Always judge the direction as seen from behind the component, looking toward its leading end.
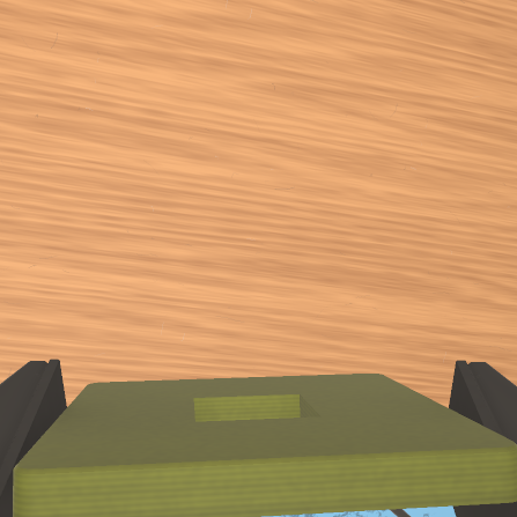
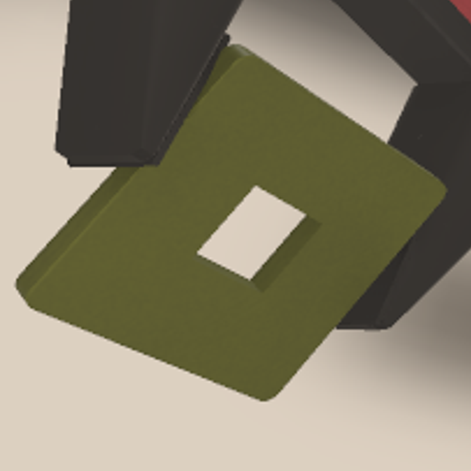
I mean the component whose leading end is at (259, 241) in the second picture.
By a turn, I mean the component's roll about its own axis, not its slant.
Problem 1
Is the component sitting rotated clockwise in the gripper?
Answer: Yes
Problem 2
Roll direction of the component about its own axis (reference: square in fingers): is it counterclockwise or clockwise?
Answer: Clockwise
